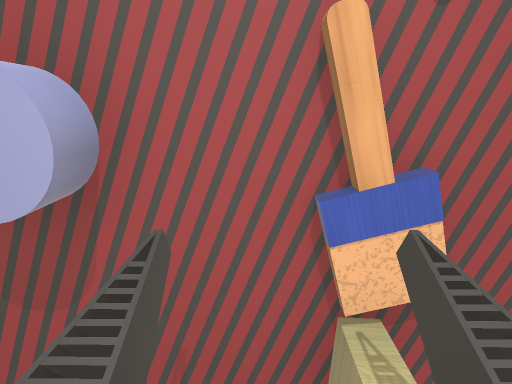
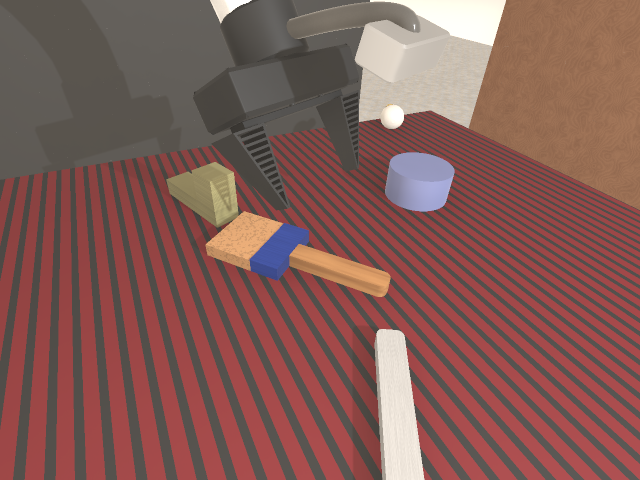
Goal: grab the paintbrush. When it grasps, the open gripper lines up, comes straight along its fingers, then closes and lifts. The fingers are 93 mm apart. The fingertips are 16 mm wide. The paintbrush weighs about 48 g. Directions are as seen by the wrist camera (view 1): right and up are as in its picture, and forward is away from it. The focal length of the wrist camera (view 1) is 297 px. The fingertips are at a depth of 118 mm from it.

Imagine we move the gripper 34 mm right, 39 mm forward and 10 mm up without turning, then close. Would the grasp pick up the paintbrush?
No
